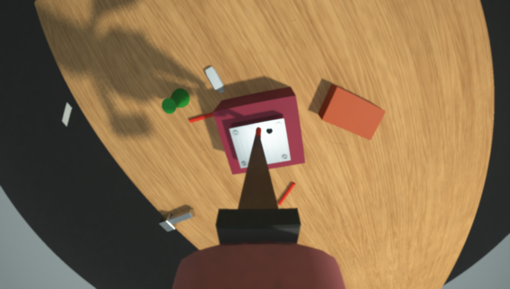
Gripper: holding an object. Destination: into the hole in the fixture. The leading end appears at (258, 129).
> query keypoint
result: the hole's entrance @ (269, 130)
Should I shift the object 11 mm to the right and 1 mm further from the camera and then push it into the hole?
No. Tilt the object's tail end 4° further from the camera, pivoting on its leading end. Then make that move, and push it straight in.
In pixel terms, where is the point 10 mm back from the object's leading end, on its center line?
(258, 132)
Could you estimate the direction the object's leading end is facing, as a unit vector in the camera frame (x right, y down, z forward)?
[0.04, -0.37, 0.93]
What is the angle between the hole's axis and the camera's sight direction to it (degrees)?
23
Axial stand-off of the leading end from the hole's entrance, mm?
Unclear at this size: roughly 0 to 9 mm. A closer look would settle it.
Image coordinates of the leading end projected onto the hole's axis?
(269, 130)
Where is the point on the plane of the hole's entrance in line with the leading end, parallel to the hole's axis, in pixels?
(258, 129)
